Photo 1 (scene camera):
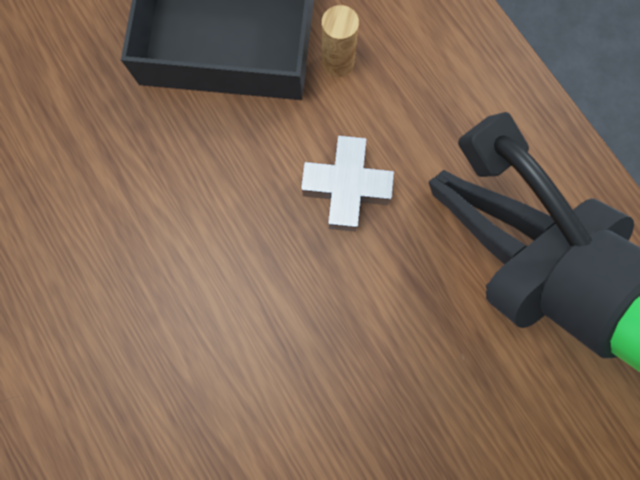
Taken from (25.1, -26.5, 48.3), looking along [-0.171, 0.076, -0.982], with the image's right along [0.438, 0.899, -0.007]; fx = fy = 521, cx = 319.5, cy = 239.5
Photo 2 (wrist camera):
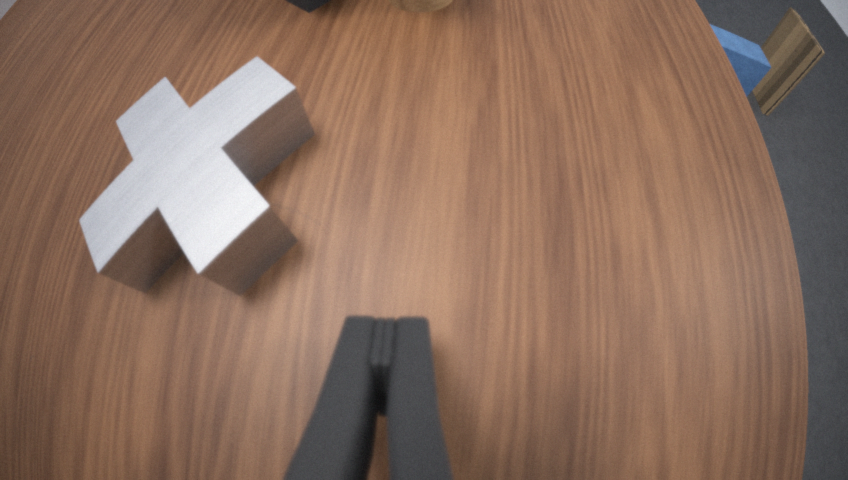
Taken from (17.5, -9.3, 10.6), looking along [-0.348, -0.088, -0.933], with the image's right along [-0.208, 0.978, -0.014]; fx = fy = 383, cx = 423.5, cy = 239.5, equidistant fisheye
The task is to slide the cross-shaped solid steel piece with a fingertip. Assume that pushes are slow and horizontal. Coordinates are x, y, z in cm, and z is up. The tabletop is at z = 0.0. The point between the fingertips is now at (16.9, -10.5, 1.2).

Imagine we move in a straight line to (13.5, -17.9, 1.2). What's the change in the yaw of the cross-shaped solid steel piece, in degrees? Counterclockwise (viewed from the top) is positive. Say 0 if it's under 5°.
0

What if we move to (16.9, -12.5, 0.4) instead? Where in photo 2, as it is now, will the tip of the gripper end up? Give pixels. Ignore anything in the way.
(321, 332)

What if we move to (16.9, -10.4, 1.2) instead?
(392, 347)
